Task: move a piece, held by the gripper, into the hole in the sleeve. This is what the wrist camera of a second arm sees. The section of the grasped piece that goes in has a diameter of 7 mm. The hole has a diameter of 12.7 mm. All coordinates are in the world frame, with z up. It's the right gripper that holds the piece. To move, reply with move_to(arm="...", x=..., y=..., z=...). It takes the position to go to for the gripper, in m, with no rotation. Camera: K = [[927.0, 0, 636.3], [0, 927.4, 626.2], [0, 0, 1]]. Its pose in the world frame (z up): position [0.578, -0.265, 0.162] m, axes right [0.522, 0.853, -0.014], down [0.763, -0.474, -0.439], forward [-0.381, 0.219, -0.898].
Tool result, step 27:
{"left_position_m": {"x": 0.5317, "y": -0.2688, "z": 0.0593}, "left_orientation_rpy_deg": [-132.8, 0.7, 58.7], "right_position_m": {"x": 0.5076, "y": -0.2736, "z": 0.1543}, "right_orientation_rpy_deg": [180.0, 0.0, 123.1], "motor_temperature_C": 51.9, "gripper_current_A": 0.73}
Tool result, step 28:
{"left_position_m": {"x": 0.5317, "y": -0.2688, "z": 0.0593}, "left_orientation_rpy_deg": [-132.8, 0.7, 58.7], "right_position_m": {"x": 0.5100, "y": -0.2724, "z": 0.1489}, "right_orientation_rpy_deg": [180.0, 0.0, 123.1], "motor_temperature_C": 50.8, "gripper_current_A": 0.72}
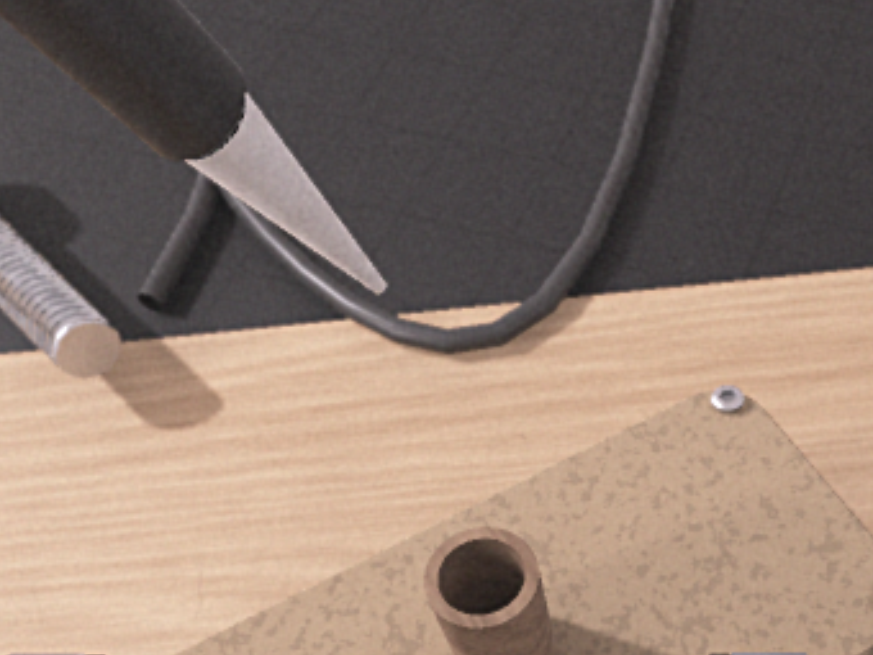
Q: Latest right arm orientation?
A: [180.0, 0.0, 123.1]
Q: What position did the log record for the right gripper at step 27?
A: {"x": 0.5076, "y": -0.2736, "z": 0.1543}
